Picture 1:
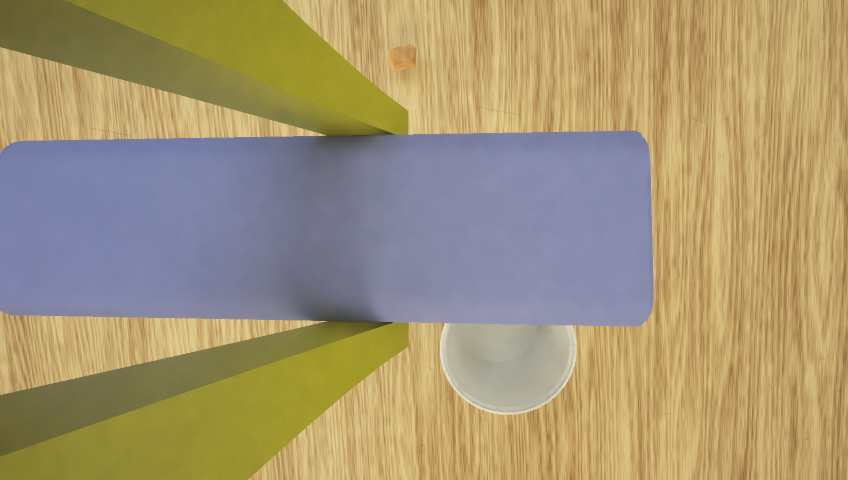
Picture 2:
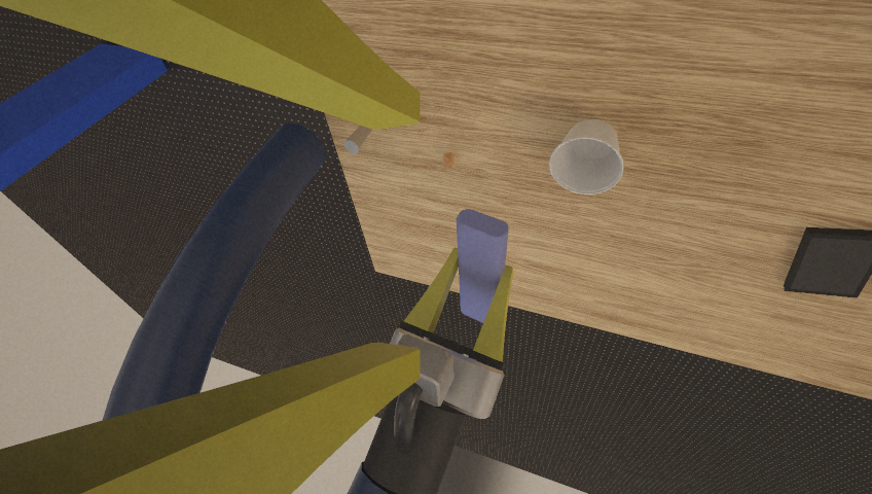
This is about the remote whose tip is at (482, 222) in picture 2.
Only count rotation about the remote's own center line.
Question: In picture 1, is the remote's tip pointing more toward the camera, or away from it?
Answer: away
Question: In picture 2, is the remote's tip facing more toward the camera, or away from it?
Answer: toward
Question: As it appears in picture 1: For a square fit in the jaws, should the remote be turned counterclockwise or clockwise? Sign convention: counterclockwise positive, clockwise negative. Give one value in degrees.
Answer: -3.7
